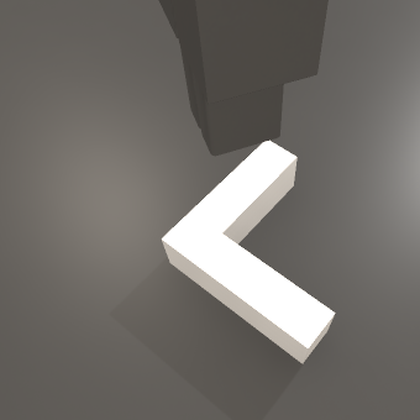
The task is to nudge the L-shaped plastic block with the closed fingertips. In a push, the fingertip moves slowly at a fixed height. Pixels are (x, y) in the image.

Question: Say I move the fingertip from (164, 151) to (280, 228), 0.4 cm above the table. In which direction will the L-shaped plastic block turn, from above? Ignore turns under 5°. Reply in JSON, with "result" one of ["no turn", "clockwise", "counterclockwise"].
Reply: {"result": "clockwise"}
